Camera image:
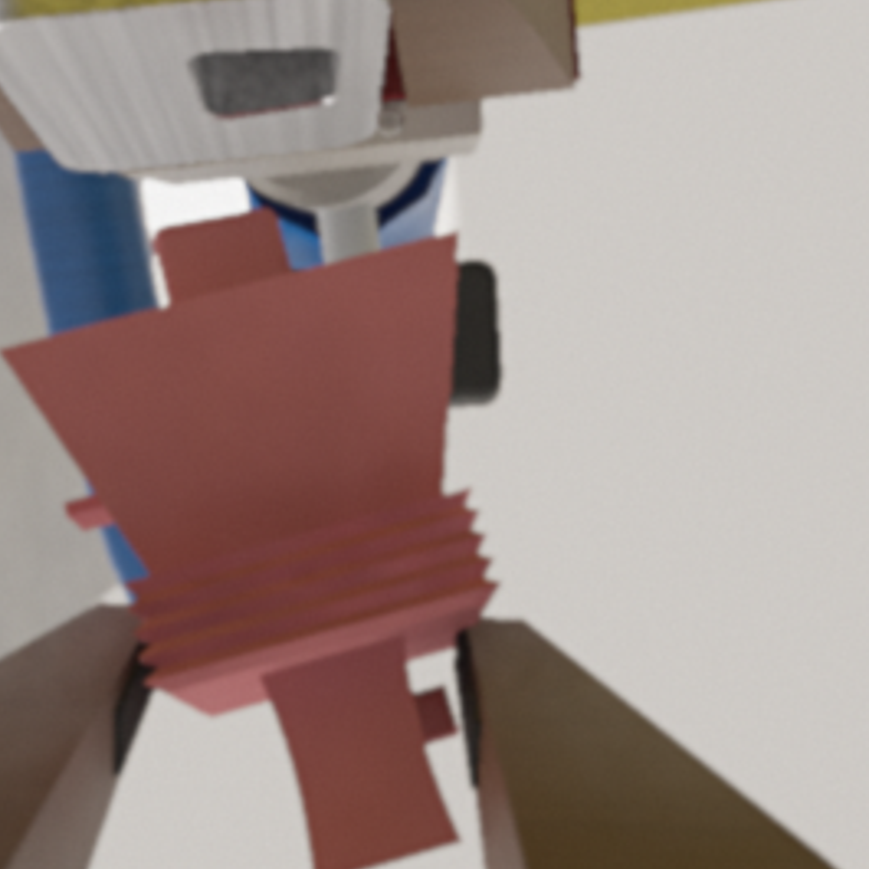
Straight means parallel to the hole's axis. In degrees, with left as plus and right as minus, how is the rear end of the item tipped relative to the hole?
-9°
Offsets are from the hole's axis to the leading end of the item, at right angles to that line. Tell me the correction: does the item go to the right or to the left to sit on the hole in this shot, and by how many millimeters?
To the right, 6.8 millimeters
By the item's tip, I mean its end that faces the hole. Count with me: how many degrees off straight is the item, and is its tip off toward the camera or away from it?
12 degrees, away from the camera.
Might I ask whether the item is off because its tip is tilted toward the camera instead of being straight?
No
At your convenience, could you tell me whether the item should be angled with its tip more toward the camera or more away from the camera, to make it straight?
Toward
